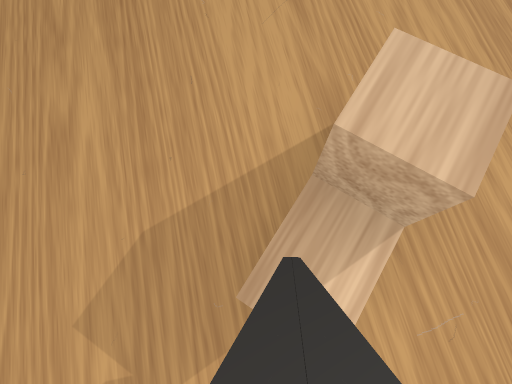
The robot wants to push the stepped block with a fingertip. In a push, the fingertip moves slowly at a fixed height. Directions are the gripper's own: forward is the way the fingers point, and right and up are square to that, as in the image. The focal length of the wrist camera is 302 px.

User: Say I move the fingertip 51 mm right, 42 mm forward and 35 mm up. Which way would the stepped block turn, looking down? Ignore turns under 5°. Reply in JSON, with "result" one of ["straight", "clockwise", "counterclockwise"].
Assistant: {"result": "straight"}
